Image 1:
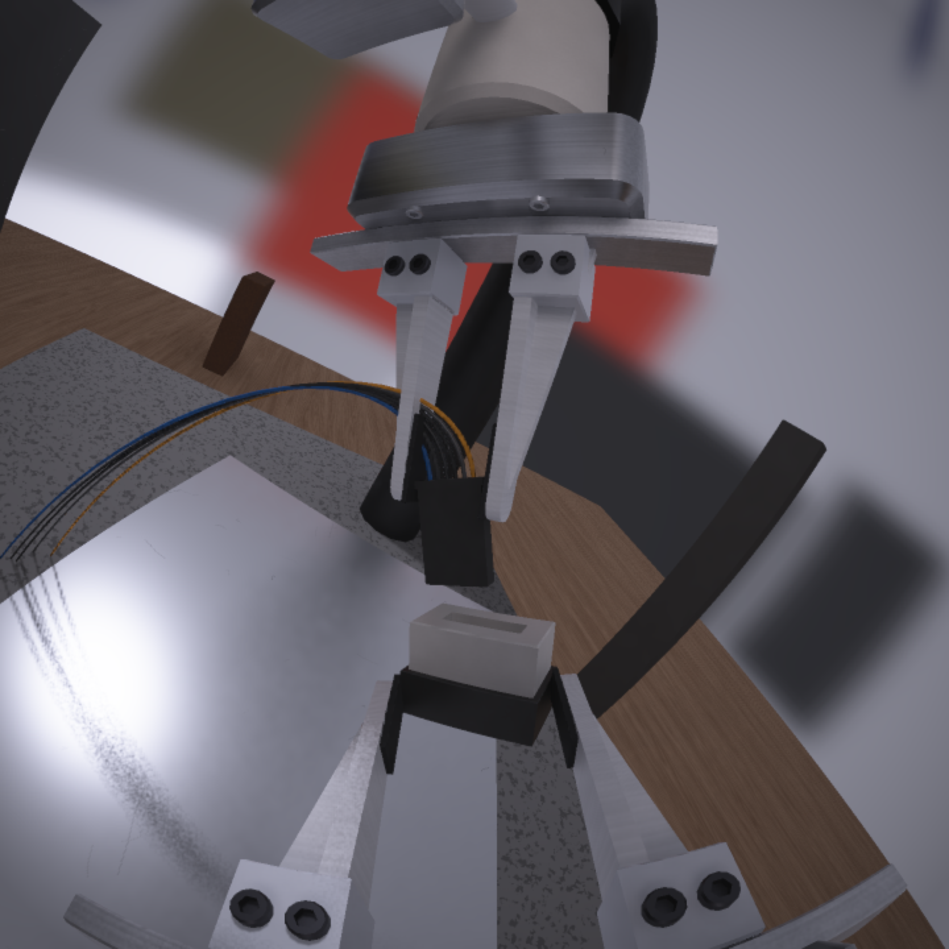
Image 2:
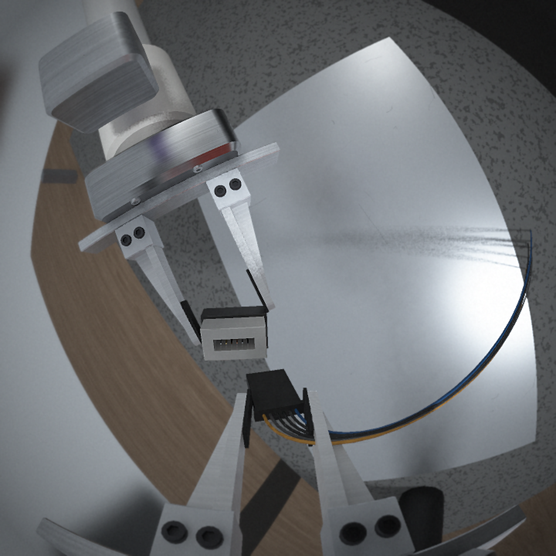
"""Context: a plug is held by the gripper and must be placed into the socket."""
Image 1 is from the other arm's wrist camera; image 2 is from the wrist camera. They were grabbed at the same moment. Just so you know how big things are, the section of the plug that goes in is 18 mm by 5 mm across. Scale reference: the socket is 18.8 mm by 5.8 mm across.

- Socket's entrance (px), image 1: [484, 622]
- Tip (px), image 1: [459, 583]
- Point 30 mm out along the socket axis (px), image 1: [492, 491]
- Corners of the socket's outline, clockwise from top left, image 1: [441, 618], [452, 611], [527, 625], [520, 633]
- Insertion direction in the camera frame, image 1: [-0.06, 1.00, 0.03]
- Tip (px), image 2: [265, 375]
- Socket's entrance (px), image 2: [234, 344]
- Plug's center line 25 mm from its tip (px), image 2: [278, 407]
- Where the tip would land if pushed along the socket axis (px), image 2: [264, 371]
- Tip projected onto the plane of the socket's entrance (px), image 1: [459, 596]

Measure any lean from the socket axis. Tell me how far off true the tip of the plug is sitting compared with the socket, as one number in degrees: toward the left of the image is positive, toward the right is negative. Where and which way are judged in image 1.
-7.4°

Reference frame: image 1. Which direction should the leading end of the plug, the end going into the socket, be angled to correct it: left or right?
left

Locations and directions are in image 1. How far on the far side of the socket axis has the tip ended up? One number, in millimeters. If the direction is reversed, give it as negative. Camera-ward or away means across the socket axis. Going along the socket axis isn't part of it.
19

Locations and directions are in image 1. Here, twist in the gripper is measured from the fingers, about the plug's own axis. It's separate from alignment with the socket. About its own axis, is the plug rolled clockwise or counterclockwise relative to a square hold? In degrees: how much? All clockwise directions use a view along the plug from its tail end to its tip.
Counterclockwise, 0.4°

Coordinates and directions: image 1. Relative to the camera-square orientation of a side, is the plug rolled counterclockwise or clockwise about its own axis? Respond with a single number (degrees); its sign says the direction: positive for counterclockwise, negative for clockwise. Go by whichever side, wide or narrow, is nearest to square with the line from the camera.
-24.9

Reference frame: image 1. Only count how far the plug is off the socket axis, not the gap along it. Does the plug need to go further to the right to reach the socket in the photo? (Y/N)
Y

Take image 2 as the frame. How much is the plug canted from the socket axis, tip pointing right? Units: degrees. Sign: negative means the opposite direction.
-7.1

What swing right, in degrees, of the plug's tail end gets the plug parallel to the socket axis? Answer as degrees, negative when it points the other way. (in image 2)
-7.1
